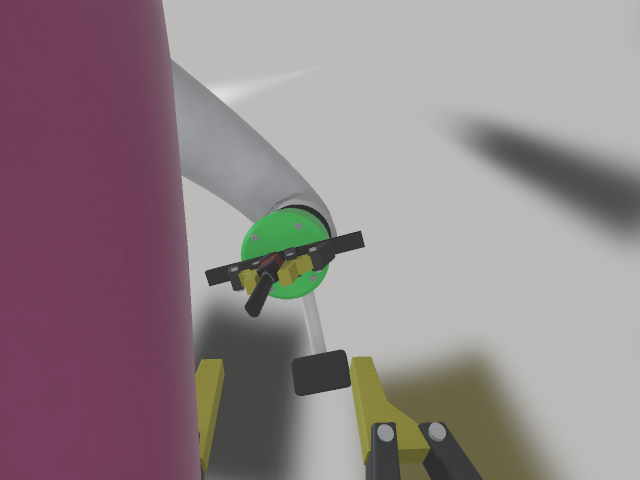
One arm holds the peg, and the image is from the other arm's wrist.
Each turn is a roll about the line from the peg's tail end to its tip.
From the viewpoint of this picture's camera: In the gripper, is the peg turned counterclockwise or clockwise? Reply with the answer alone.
counterclockwise
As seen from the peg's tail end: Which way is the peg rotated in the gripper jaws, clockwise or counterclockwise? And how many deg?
17° clockwise
